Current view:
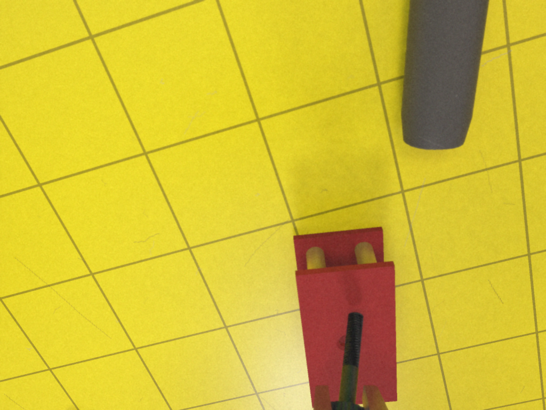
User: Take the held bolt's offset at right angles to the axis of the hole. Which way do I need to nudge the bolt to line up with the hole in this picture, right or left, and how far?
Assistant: Left, 3.4 mm
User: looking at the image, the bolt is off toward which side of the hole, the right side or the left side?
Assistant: the right side
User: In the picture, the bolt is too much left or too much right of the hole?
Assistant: Too much right
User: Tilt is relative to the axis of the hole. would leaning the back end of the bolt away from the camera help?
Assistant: no
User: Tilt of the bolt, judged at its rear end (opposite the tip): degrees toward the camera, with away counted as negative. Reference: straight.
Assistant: -21°
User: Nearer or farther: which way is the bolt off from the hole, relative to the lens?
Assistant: Nearer
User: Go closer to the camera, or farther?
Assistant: Farther.
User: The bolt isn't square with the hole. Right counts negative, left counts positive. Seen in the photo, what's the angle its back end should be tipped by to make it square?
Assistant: -15°
